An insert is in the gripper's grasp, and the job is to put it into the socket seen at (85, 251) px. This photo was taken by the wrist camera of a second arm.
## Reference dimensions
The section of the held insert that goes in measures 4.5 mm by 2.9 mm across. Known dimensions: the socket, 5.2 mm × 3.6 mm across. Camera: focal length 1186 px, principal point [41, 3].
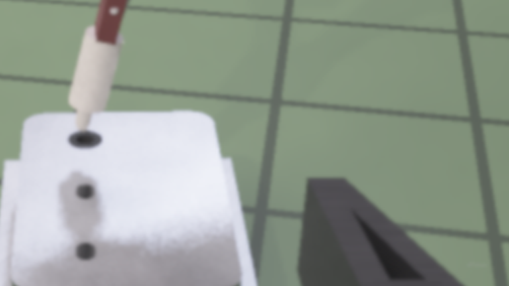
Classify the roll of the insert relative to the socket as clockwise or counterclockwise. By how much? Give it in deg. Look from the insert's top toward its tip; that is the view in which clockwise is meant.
Can't tell exactly from this view: somewhere between 18 deg clockwise and 12 deg counterclockwise. I'd look again from closer, or from another side.
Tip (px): [81, 126]

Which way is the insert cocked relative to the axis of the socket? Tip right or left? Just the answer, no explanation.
Left

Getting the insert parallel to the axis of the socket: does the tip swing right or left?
Right
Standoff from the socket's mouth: 7.7 mm
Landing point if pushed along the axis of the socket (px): [81, 158]
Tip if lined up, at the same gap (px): [84, 216]

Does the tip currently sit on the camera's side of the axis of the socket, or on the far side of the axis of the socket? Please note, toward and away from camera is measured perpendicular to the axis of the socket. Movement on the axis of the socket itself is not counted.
Far side
